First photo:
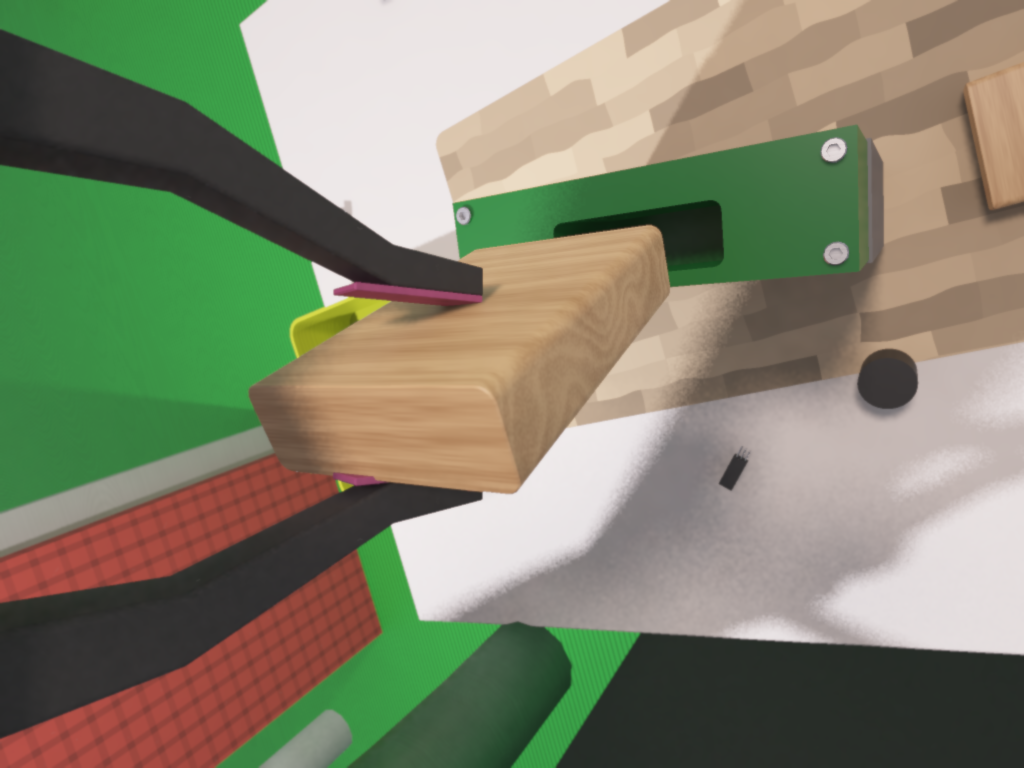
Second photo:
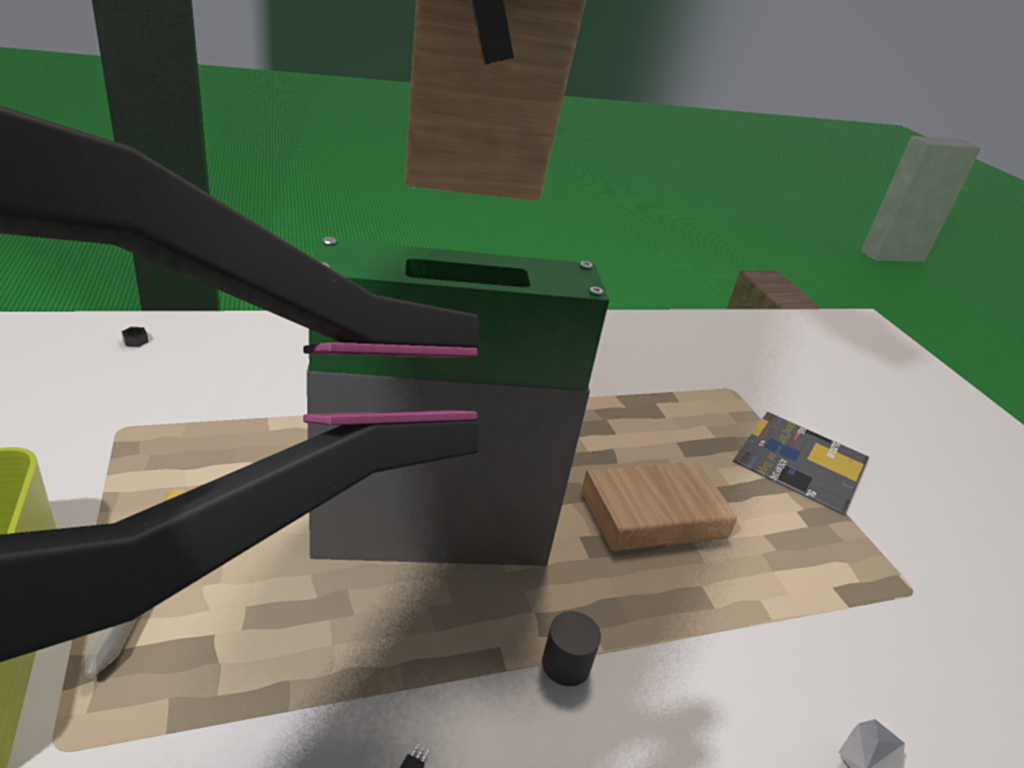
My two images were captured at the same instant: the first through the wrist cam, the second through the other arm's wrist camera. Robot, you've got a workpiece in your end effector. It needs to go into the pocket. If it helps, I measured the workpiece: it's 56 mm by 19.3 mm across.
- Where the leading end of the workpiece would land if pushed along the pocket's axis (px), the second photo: [462, 277]
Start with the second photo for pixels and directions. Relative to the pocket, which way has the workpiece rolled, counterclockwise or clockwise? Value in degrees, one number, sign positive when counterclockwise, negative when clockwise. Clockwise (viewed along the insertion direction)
0
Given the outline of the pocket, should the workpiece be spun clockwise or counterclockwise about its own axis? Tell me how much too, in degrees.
0°
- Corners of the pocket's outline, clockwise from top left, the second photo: [406, 257], [526, 268], [531, 288], [404, 277]
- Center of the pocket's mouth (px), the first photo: [632, 243]
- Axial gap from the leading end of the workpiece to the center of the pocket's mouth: 44.9 mm
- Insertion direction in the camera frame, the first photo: [0.52, -0.23, 0.82]
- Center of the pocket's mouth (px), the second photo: [468, 272]
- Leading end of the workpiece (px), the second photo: [473, 180]
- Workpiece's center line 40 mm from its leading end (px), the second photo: [486, 89]
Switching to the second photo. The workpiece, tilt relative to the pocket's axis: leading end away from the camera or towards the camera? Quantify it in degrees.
Away, 15°
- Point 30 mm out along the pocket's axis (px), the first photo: [594, 248]
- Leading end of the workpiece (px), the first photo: [564, 273]
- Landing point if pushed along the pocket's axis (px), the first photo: [626, 261]
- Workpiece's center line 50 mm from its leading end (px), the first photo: [466, 354]
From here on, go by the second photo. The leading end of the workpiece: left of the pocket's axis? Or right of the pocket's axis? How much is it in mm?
Left, 2.3 mm
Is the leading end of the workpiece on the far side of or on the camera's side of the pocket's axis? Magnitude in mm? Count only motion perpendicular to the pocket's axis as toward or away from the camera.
Camera's side, 5.7 mm
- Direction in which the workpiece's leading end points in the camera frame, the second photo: [-0.16, 0.64, 0.75]
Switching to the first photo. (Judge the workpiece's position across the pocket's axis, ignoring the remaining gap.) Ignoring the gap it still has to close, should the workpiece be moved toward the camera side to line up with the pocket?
Yes
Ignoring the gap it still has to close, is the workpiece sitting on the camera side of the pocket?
No
